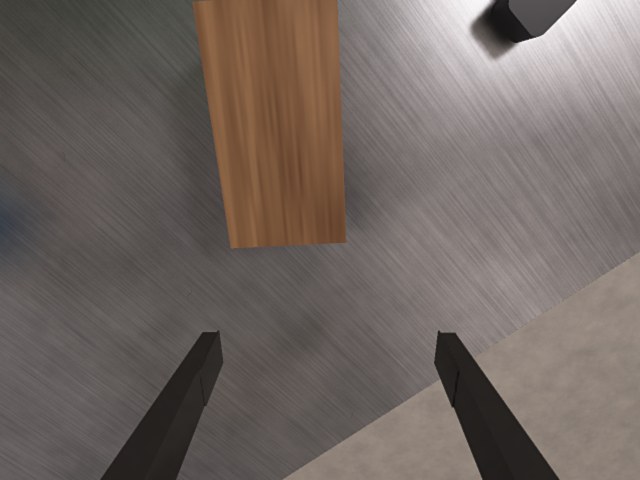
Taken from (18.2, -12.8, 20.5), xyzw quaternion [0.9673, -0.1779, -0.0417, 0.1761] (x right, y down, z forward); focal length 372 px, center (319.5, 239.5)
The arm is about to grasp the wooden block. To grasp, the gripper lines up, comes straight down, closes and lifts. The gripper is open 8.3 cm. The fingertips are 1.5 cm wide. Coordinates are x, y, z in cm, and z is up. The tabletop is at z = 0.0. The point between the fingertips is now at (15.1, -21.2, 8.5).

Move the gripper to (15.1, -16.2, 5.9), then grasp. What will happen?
It's held firmly, and lifts cleanly.
